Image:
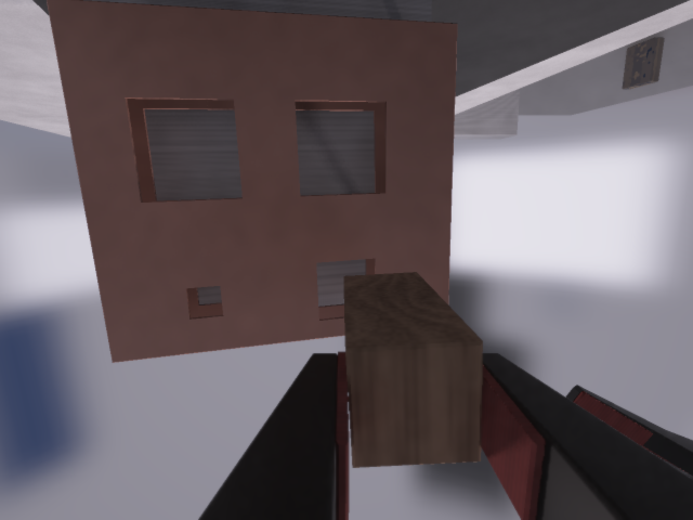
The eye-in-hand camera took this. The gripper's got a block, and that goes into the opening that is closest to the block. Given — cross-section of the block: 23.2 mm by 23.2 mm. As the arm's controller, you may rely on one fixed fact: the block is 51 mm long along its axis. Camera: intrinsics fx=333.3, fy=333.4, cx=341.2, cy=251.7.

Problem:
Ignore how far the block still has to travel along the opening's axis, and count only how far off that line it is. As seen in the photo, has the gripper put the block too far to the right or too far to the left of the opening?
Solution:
It has put it too far to the right.
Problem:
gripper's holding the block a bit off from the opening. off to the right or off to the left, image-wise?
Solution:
to the right
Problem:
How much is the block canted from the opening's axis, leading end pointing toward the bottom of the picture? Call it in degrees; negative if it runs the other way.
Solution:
1
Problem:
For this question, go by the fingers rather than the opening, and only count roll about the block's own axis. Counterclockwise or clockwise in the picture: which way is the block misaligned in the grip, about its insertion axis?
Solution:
counterclockwise
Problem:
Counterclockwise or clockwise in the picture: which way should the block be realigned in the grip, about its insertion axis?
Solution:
clockwise
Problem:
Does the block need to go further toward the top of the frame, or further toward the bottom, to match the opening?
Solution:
Further toward the bottom
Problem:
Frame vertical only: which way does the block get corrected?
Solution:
Toward the bottom
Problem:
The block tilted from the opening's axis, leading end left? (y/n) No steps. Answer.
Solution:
no
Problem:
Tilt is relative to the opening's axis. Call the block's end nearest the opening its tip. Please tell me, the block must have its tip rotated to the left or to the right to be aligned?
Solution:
To the left.
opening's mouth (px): (347, 289)
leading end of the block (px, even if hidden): (381, 308)
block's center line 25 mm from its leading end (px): (392, 342)
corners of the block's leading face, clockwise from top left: (345, 277), (414, 273), (415, 338), (349, 342)
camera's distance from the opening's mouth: 14.0 cm
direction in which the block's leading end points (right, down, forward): [0.00, -0.17, 0.99]
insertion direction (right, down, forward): [-0.19, -0.19, 0.96]
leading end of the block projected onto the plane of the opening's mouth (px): (357, 281)
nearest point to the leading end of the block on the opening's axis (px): (367, 318)
